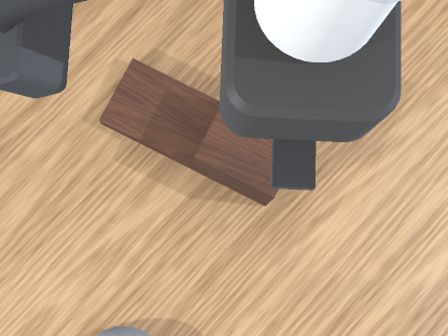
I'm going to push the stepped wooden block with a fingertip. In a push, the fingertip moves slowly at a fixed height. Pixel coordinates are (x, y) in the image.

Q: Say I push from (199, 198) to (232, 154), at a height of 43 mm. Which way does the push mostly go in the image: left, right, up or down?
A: up

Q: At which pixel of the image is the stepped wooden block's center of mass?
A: (227, 141)

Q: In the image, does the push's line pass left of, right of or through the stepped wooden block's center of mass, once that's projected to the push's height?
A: Right of it

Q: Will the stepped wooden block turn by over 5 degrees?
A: Yes
